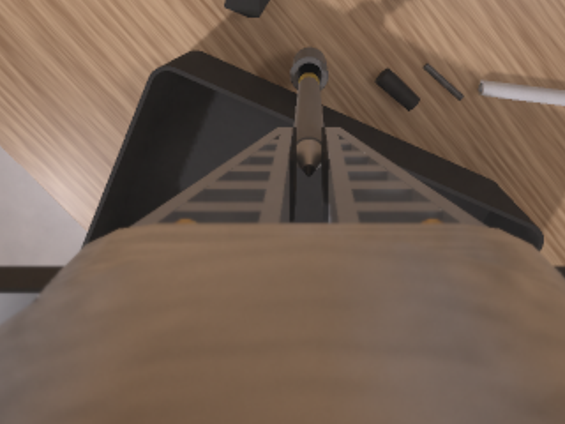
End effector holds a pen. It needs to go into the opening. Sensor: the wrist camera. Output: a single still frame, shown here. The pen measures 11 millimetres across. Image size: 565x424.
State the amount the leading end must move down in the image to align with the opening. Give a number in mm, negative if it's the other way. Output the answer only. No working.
-1.5

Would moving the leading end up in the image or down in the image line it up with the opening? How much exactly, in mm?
1.5 mm up

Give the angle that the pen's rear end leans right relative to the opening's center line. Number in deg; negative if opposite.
0

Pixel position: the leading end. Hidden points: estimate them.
(308, 82)

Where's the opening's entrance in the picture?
(309, 75)

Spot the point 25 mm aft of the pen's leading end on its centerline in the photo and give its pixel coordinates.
(308, 93)

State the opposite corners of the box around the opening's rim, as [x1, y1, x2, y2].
[296, 63, 321, 88]

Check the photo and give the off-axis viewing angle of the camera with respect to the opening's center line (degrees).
11

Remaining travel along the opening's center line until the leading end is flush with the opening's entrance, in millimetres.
Unclear when looking along the axis: roughly 0 to 20 mm. A look from the side would help.

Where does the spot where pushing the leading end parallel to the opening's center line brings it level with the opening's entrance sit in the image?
(309, 78)

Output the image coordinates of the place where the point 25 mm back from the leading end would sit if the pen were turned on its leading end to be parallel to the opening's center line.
(308, 93)
